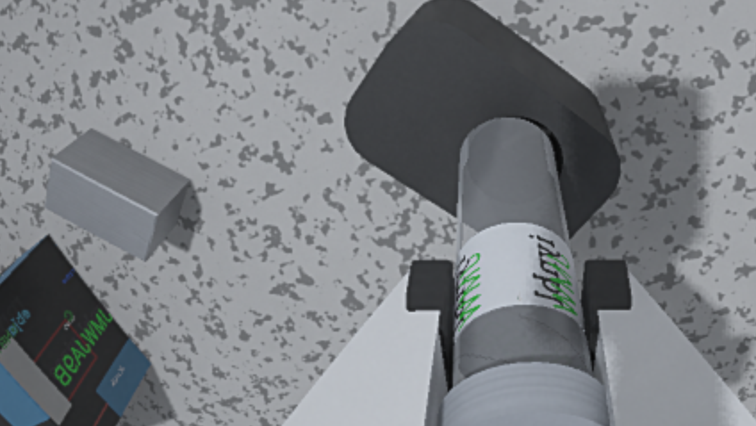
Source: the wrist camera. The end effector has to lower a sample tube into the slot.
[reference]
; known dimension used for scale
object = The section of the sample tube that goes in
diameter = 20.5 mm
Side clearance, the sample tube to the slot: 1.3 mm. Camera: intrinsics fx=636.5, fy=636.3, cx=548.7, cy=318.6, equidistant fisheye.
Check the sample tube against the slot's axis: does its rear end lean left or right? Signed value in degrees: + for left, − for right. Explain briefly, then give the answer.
Tip at [506, 156]
50 mm back along its center line: [518, 318]
If it were straight, that would be at [501, 283]
The difference has a component of 17.7 px right
At about 6.4 px/mm, that's 17.7 / 6.4 = 2.8 mm
Its rear end leans asin(2.8 / 50) = 3° that way, so its tip points left
Answer: -3
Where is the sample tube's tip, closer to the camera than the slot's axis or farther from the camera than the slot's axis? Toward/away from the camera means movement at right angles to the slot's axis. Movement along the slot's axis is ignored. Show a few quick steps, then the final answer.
Tip at [506, 156], slot at [515, 161]
Gap along the axis ≈ 11.0 mm
Pushed straight in, it lands at [507, 138]
Its miss has a component of 22.8 px closer to the camera
Scale that way ≈ 3.86 px/mm
Offset = 22.8 / 3.86 = 5.9 mm
Answer: closer
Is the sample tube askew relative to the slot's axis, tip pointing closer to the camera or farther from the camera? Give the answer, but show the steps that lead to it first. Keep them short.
If it were straight, the sample tube would be seen about 23° from end-on
It's seen about 31° from end-on
Its rear end leans 31 - 23 = 8° farther from the camera, so its tip points closer to the camera
Answer: closer
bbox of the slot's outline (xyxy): [467, 116, 563, 203]
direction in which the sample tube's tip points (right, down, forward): [-0.09, -0.71, 0.70]
